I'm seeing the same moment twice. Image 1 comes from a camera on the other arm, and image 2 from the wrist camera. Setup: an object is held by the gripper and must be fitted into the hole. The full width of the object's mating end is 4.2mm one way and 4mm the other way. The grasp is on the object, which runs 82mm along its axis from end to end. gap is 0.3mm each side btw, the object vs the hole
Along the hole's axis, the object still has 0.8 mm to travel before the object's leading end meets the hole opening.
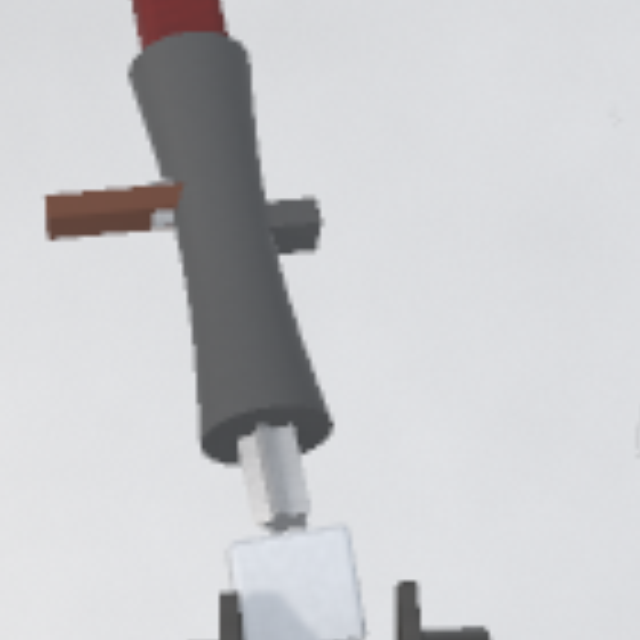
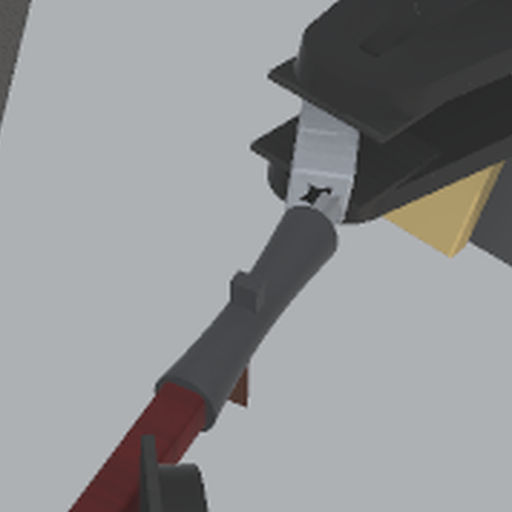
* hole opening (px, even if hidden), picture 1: [285, 536]
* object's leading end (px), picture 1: [285, 522]
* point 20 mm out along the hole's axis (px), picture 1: [239, 264]
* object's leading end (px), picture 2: [331, 203]
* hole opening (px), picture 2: [318, 197]
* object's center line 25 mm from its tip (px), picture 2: [245, 320]
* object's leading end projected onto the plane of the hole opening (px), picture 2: [332, 199]
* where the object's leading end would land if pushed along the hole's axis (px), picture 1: [287, 534]

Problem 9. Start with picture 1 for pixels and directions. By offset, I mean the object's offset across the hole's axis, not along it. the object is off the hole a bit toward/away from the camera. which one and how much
toward, 1.9 mm
